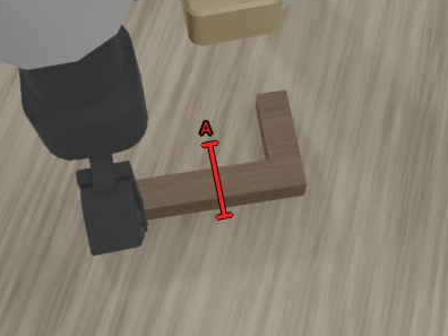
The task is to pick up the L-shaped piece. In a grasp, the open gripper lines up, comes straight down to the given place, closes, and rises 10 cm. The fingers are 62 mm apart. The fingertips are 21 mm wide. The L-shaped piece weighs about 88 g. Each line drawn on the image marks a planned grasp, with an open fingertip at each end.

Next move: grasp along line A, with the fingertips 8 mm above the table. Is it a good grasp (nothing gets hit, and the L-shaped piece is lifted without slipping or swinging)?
Yes
